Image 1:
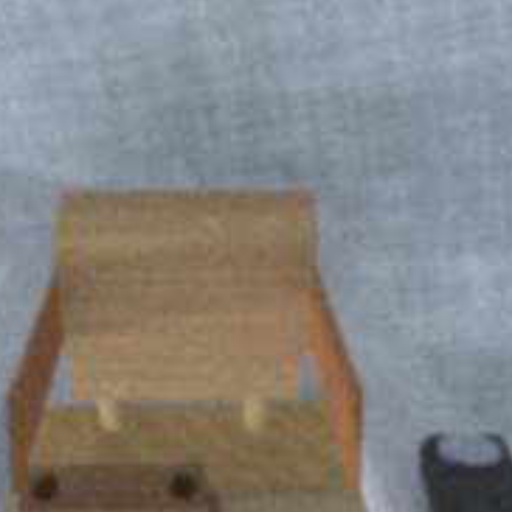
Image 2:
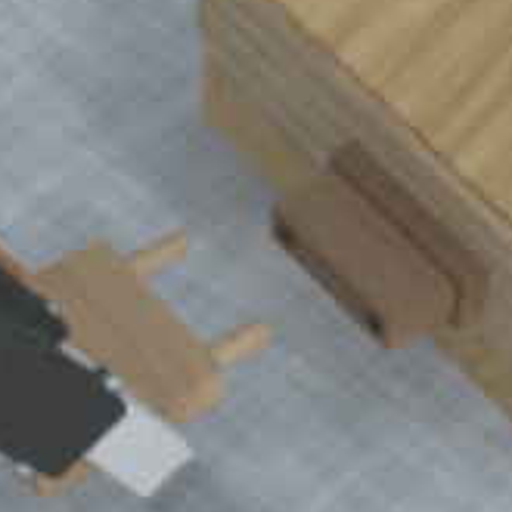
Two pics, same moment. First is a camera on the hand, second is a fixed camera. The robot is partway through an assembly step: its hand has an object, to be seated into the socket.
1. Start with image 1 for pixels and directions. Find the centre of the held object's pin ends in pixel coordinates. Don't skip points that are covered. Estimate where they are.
(185, 421)

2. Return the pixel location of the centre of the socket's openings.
(114, 487)

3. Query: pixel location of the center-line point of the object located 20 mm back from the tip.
(185, 337)

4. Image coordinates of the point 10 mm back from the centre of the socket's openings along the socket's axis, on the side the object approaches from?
(109, 452)

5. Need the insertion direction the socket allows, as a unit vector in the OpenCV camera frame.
[0.02, 0.79, 0.62]

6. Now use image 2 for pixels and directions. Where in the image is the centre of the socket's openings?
(328, 278)

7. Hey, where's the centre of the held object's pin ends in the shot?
(225, 283)

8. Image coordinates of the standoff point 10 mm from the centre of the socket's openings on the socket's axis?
(276, 308)

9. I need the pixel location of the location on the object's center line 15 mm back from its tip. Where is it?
(144, 327)

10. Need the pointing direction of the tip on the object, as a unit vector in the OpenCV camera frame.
[0.81, -0.45, 0.37]

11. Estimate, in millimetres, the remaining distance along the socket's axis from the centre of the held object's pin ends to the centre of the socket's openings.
11 mm

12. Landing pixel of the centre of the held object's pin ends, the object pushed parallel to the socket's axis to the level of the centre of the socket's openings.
(282, 251)

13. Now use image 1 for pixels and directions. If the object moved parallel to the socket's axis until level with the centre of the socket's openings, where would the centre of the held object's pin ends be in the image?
(187, 460)

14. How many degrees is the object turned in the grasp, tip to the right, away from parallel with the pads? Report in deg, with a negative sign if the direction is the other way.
0.0

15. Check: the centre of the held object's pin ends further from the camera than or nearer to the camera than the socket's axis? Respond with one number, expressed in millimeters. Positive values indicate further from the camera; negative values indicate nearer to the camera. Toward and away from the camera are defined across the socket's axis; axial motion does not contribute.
3

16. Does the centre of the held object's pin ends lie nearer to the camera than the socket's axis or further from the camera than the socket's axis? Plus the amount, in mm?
Further, 3 mm

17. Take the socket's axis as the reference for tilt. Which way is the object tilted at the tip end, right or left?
Left
